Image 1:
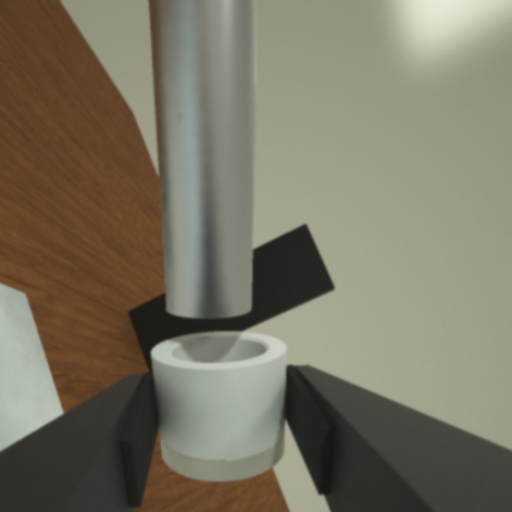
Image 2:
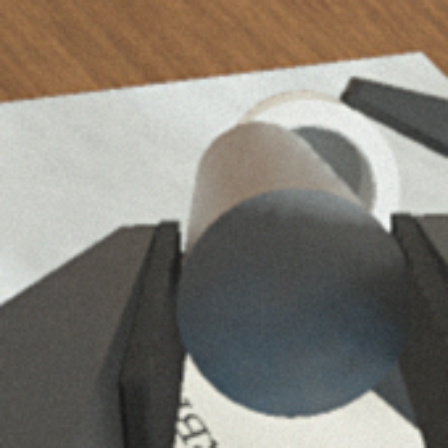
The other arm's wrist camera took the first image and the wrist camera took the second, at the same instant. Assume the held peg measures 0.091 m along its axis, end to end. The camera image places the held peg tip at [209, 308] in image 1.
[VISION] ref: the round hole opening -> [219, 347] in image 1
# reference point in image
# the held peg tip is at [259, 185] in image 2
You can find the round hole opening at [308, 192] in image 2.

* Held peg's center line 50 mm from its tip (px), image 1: [205, 97]
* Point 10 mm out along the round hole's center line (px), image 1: [217, 310]
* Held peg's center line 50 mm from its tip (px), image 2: [273, 233]
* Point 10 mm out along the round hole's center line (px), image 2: [311, 200]
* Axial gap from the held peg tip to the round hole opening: 8.7 mm
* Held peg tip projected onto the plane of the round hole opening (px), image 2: [258, 178]
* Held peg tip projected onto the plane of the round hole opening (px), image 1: [210, 338]
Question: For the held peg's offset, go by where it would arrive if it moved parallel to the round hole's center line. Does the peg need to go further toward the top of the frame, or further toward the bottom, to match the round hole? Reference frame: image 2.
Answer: Further toward the bottom
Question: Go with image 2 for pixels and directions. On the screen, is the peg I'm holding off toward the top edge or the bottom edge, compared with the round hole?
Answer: top
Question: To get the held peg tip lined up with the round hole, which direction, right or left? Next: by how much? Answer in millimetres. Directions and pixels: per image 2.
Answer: Right, 9.8 mm
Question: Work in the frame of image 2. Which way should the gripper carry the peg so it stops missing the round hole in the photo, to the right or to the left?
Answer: It should carry it to the right.
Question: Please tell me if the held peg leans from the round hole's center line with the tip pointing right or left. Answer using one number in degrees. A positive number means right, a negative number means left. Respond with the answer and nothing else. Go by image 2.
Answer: -2
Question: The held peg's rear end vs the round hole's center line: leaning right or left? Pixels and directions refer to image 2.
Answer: Right
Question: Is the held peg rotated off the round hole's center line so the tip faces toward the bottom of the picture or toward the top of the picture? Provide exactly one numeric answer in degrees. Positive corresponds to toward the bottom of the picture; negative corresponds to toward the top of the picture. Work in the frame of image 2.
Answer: 1
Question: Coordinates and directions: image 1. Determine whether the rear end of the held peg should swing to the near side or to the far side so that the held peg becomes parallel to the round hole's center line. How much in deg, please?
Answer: Far side, 1°
